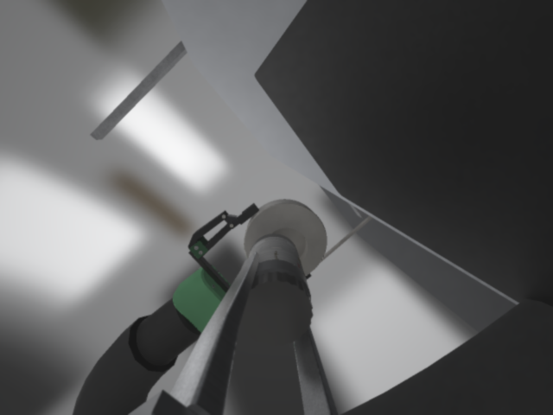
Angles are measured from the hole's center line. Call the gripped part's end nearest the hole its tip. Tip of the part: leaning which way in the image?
Right
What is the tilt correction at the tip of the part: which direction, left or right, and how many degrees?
Left, 2°
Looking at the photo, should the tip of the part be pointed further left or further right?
It should be pointed further left.
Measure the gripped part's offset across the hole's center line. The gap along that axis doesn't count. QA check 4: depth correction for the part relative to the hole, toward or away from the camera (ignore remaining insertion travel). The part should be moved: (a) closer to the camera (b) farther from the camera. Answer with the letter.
b
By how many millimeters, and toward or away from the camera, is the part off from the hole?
7.2 mm toward the camera.
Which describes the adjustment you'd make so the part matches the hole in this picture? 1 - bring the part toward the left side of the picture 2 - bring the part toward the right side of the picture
2
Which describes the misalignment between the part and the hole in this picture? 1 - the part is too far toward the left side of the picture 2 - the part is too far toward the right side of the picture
1
